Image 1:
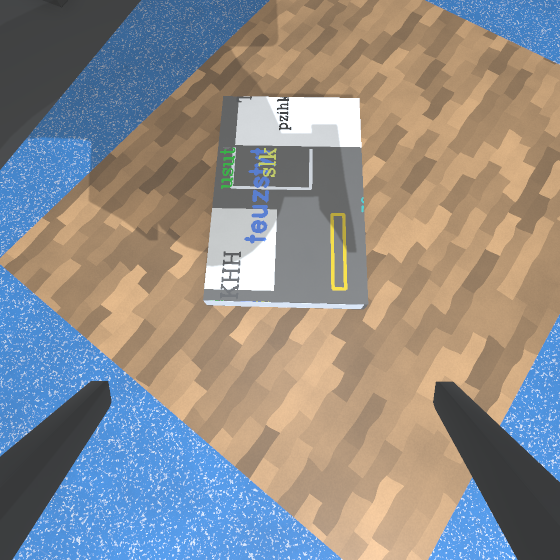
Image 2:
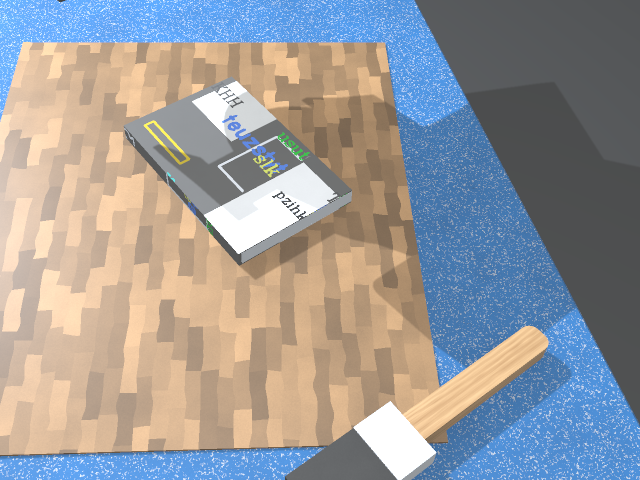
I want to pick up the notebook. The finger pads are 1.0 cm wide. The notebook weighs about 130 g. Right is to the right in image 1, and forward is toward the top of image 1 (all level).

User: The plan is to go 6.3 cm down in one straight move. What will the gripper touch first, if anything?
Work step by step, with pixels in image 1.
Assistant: Path of the gripper's tip: [271, 391] to [276, 394]
Height above the table: 8.9 cm to 2.6 cm
Nothing is in the way.
Answer: Nothing
